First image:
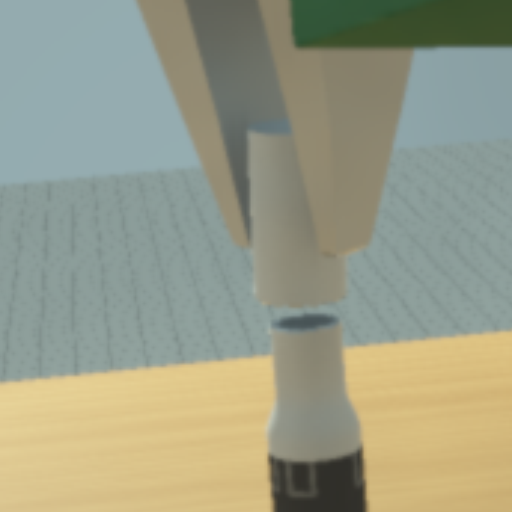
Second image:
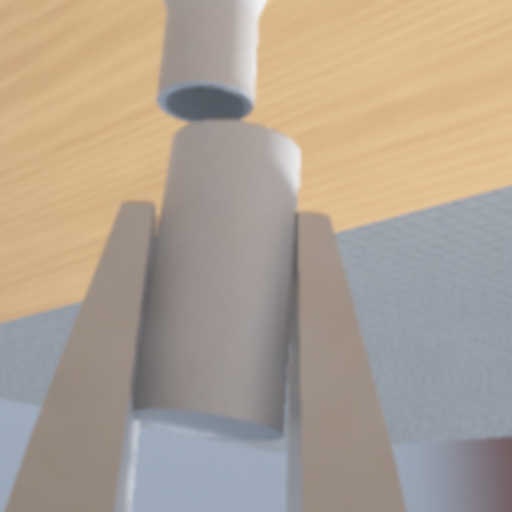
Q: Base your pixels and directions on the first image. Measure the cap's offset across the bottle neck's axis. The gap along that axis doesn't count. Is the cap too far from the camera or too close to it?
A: Too far from the camera, by 5.9 mm.

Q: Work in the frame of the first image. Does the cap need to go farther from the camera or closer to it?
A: Closer to the camera, by 5.9 mm.

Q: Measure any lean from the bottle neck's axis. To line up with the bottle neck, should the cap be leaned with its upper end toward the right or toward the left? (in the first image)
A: Its upper end should be leaned toward the left.

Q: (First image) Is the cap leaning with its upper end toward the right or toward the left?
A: Its upper end is leaning toward the right.

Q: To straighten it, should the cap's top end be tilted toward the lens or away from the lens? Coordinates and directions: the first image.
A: Away from the lens, 2.2 degrees.
